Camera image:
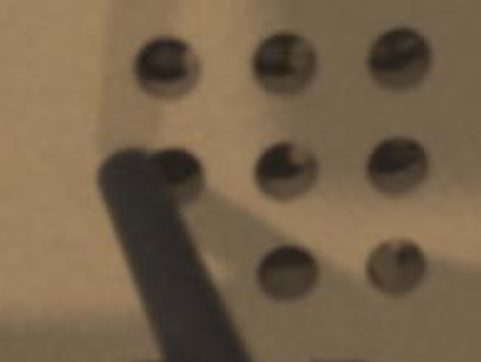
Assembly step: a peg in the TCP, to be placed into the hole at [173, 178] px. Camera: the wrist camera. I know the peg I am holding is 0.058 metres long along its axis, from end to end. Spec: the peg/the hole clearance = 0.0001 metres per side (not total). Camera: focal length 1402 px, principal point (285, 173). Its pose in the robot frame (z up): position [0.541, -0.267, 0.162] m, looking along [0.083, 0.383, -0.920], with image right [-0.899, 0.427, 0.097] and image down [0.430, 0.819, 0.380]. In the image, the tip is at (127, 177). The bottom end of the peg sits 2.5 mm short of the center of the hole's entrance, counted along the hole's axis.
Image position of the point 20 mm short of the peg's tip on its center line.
(165, 265)

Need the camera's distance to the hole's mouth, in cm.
14.5 cm

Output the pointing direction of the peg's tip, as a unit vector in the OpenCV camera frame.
[-0.27, -0.38, 0.88]

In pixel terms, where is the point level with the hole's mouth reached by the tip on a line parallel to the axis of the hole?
(127, 168)

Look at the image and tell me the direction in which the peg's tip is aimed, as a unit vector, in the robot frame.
[0.15, -0.09, -0.99]

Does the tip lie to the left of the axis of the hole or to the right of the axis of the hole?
Left

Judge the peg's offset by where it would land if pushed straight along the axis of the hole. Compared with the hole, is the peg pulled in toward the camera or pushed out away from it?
Pulled in

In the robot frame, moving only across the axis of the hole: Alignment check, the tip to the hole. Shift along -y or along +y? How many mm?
3.2 mm +y

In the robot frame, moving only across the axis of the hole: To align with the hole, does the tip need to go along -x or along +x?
-x

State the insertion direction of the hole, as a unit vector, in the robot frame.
[0.00, 0.00, -1.00]
